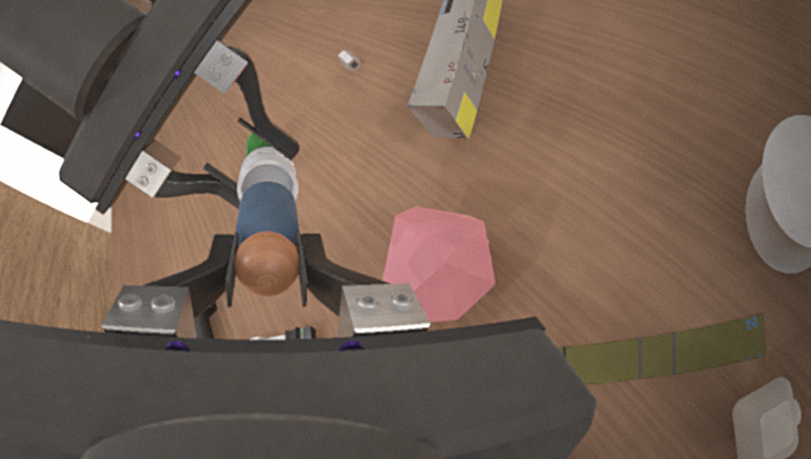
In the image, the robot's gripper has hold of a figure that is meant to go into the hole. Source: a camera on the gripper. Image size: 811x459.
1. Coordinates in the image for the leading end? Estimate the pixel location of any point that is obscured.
(267, 206)

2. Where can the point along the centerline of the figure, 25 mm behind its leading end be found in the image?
(267, 238)

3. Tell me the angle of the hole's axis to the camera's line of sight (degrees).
20.4°

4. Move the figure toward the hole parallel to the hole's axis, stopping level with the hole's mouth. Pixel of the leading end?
(268, 193)

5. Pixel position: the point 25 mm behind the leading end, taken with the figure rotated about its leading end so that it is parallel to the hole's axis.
(267, 234)

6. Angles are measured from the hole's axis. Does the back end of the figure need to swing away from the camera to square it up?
No

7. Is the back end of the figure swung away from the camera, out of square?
Yes

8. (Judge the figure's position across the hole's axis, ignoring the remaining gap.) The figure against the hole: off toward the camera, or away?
away

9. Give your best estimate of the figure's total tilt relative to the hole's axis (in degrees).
3.6°
